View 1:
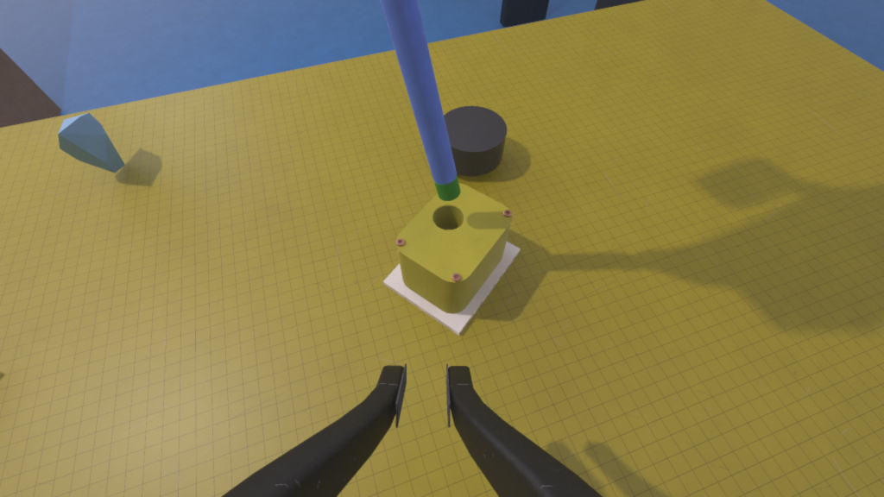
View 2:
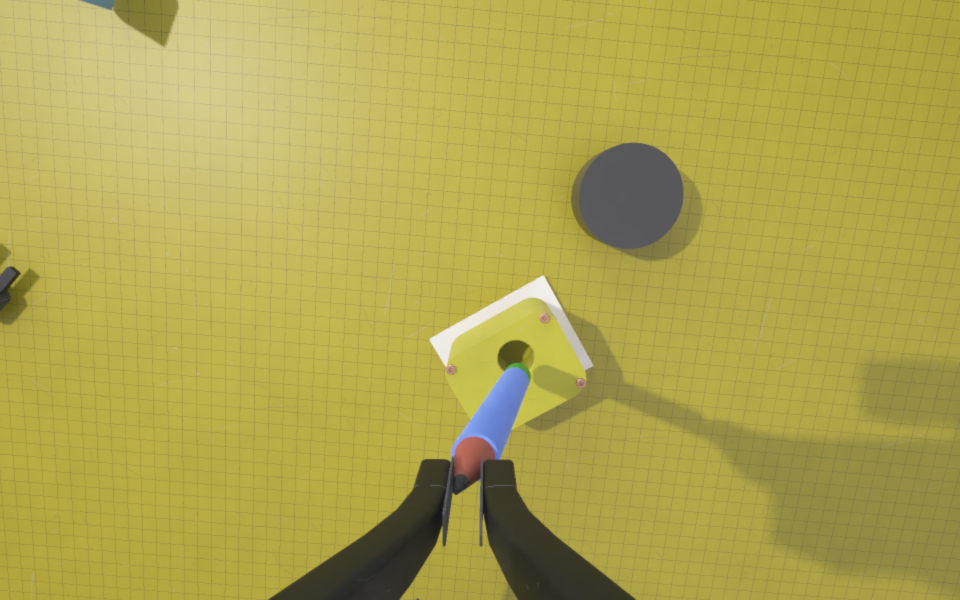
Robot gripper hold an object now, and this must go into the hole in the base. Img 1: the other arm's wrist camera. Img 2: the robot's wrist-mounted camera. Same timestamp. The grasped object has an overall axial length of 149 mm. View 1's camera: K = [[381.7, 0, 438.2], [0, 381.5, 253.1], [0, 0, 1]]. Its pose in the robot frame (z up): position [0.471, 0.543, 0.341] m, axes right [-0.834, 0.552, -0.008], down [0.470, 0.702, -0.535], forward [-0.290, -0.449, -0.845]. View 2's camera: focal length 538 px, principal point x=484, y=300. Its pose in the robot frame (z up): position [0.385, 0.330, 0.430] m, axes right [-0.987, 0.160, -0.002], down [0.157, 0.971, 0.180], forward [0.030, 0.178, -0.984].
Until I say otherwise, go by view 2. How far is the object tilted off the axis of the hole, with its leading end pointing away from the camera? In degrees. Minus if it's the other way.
9
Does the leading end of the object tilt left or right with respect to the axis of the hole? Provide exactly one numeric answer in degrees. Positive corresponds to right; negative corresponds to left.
7
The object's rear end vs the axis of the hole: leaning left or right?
Left
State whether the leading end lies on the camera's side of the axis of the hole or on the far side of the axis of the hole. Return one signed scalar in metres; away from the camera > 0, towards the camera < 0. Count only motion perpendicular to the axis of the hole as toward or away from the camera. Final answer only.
0.002
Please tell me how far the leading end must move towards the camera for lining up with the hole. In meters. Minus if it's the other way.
0.002
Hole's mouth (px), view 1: x=448, y=217
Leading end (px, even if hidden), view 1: x=449, y=193
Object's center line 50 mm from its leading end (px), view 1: x=431, y=123
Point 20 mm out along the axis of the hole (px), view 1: x=449, y=197
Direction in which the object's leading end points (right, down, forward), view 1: [0.20, 0.57, 0.80]
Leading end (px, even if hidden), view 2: x=517, y=376
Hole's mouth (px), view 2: x=516, y=358
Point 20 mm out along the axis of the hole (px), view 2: x=518, y=369
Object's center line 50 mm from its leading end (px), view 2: x=505, y=398
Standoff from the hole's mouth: 0.025 m
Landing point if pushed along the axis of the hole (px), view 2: x=514, y=361
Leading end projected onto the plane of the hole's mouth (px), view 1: x=448, y=219
